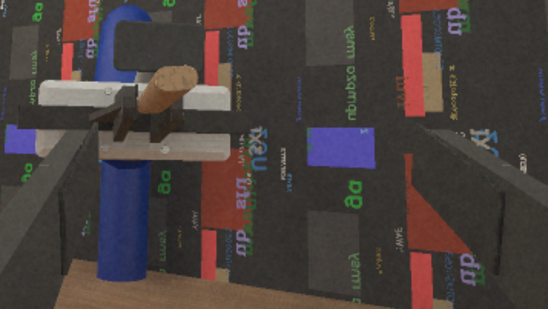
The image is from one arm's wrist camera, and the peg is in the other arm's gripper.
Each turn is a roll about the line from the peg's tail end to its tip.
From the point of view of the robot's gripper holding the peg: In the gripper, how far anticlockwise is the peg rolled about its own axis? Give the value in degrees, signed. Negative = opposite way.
-6
